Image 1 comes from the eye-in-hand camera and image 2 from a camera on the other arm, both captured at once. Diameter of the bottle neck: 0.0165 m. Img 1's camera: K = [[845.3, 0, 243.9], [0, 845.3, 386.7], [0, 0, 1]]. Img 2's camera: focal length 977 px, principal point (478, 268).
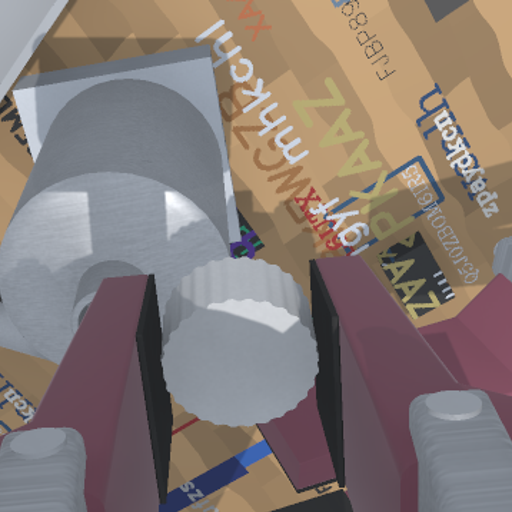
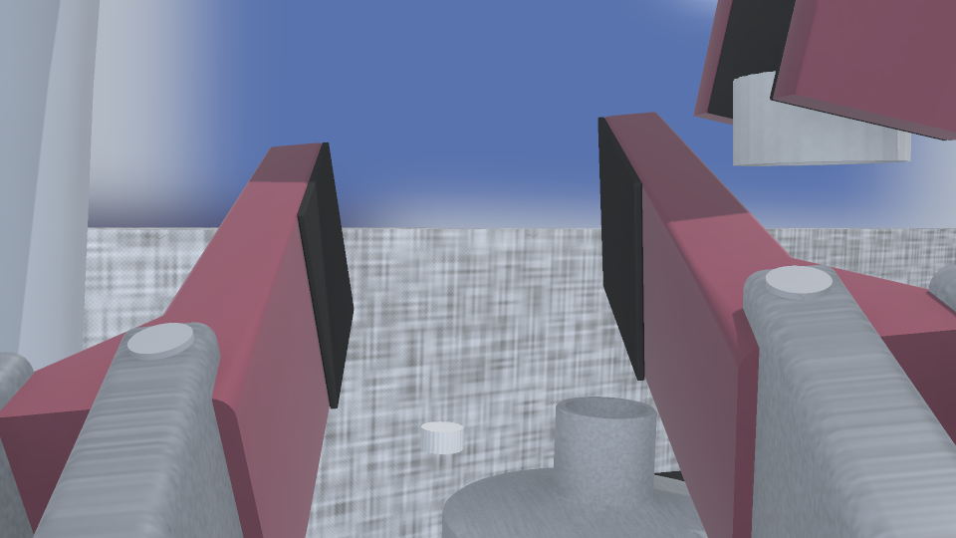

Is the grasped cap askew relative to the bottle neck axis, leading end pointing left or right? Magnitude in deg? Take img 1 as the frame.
0°

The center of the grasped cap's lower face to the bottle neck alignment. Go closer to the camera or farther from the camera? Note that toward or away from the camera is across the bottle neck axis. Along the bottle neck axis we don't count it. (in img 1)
Farther

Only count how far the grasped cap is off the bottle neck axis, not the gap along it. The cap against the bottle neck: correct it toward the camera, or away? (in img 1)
away

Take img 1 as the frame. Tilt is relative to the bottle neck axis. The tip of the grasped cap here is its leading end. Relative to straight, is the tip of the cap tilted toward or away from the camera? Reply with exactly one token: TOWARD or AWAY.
TOWARD

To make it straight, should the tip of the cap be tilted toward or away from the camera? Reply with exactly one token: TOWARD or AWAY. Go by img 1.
AWAY
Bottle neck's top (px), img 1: (110, 325)
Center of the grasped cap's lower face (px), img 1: (237, 321)
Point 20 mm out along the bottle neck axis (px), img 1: (102, 380)
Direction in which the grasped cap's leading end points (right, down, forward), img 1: [-0.05, -0.61, 0.79]
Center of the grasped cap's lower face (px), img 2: (819, 163)
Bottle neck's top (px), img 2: (606, 407)
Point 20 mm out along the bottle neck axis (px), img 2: (611, 285)
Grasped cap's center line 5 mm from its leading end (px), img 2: (819, 126)
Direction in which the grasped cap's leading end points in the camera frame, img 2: [0.02, 1.00, 0.08]
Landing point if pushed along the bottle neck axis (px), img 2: (801, 451)
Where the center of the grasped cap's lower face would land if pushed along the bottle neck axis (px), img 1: (227, 216)

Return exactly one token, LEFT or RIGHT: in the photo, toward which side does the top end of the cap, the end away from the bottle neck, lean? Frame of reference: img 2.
LEFT

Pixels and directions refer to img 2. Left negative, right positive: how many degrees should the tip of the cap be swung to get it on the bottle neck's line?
-3°
